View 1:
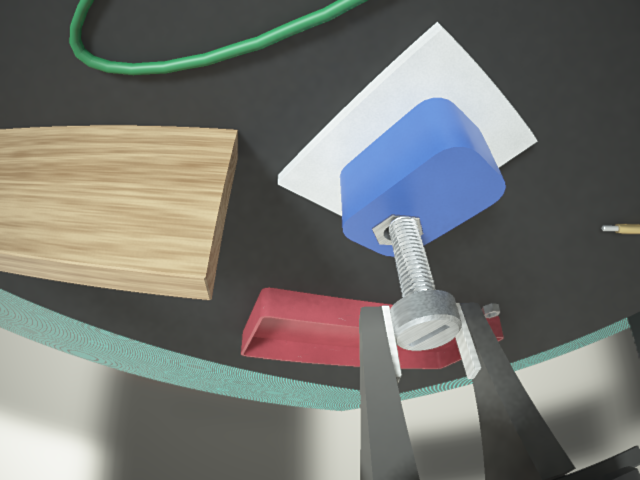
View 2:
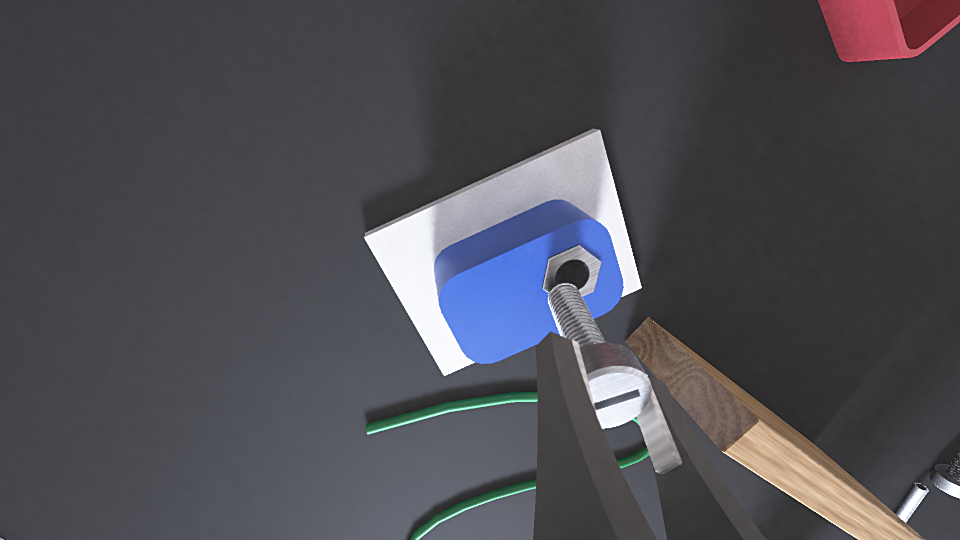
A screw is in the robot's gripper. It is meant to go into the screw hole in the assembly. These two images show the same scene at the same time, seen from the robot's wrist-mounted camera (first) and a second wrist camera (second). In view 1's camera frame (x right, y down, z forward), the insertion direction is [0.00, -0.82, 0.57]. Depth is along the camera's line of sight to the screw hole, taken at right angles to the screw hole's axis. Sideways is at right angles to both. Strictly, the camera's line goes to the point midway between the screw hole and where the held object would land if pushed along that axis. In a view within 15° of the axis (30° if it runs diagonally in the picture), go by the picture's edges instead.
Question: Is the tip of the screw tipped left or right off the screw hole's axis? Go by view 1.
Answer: left

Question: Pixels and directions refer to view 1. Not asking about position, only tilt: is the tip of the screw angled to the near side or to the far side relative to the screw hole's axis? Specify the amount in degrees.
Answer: far side, 8°

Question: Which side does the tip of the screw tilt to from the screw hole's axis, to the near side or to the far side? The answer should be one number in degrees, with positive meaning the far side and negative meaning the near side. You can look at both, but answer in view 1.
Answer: 8

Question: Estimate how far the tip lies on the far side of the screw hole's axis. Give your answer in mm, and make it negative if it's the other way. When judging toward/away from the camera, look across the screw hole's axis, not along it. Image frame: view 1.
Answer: -7.2

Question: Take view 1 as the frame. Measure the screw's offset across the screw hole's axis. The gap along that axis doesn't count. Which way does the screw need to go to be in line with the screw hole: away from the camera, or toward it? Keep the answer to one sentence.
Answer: It needs to go away from the camera.

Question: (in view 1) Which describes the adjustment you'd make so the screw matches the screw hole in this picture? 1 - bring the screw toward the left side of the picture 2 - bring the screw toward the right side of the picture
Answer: 1

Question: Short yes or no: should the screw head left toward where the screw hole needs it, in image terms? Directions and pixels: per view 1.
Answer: Yes
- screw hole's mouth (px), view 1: (398, 232)
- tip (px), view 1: (402, 226)
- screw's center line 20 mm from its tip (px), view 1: (412, 264)
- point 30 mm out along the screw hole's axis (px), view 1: (408, 296)
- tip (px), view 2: (563, 296)
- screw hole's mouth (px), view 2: (572, 276)
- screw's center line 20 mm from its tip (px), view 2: (578, 330)
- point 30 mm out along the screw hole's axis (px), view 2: (609, 316)
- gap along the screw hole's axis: 2.4 mm
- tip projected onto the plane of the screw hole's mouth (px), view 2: (560, 293)
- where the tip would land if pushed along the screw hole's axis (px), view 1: (401, 221)

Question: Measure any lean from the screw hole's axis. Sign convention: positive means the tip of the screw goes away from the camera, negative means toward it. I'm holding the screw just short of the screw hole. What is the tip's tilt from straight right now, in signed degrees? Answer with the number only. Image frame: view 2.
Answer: -2

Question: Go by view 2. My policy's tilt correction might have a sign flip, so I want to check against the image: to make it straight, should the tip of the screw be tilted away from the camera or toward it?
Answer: The tip should be tilted away from the camera.

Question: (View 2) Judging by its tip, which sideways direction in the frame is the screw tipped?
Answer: Right

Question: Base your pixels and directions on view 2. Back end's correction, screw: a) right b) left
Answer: a

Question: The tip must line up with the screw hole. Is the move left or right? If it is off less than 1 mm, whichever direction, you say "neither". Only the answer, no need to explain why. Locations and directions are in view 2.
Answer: right

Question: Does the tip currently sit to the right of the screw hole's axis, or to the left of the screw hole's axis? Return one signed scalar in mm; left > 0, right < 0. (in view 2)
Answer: 7.1
